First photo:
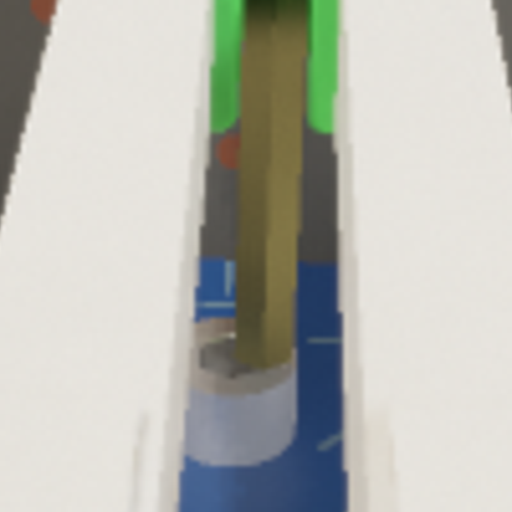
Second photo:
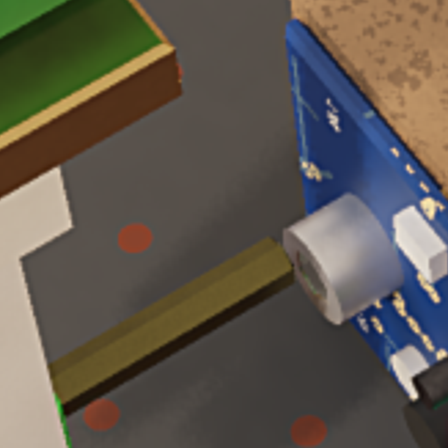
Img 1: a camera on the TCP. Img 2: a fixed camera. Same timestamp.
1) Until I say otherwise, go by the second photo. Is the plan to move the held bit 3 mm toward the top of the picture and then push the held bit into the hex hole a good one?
Not yet. That move goes the wrong way. Shift the held bit 3 mm toward the bottom of the picture. Then guide it straight in.
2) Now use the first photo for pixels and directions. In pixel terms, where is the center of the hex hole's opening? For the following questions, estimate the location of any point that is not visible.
(231, 355)
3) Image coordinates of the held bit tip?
(263, 353)
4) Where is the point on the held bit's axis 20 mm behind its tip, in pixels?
(270, 143)
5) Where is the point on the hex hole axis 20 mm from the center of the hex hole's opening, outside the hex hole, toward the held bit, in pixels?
(235, 147)
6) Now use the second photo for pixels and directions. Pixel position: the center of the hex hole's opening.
(312, 277)
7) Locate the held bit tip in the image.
(284, 258)
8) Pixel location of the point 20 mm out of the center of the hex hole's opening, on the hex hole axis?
(143, 378)
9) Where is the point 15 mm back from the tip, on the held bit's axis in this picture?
(157, 332)
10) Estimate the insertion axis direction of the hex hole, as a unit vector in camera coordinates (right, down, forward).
[0.83, -0.47, 0.31]
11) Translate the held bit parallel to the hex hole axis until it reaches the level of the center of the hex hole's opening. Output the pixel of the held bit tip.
(296, 250)
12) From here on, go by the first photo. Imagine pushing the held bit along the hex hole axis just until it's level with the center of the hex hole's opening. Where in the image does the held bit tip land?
(263, 368)
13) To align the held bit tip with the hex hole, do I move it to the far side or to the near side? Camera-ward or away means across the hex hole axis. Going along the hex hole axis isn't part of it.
Far side
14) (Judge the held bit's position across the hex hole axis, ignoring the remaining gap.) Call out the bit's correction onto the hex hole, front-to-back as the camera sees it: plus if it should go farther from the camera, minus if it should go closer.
+2 mm
